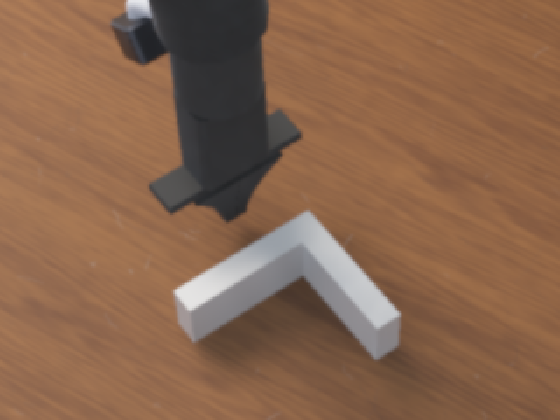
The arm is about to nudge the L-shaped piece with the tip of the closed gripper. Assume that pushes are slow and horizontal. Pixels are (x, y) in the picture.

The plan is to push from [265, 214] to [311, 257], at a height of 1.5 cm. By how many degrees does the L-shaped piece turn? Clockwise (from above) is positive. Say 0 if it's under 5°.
11
